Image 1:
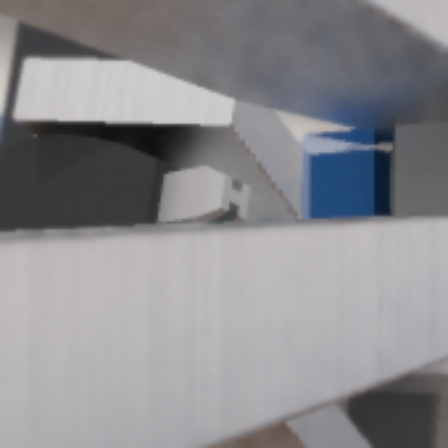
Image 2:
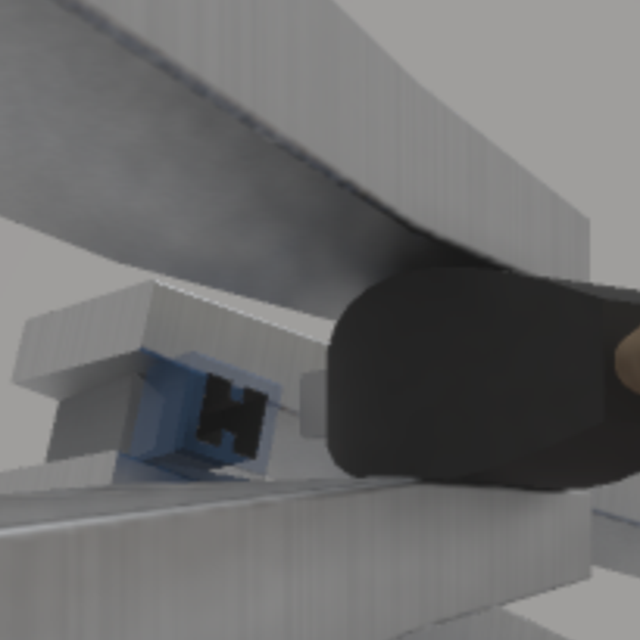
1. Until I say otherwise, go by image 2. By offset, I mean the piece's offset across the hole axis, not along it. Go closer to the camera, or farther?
Closer.
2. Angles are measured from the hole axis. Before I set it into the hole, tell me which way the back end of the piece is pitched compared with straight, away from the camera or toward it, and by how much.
Toward the camera by 3°
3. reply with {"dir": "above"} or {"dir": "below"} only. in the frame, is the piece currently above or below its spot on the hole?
{"dir": "below"}
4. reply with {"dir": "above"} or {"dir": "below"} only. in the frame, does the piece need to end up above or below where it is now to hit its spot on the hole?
{"dir": "above"}
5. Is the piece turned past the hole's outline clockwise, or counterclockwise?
counterclockwise
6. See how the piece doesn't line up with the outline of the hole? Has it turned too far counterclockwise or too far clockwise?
counterclockwise
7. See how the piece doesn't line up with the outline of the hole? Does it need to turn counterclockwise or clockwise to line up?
clockwise
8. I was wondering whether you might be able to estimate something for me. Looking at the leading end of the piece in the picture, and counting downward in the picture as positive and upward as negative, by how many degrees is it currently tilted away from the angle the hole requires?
-4°
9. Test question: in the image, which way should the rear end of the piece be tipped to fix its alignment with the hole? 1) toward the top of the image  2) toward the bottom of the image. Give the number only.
1
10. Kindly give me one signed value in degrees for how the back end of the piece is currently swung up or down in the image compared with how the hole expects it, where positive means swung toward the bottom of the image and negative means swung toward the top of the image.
+4°
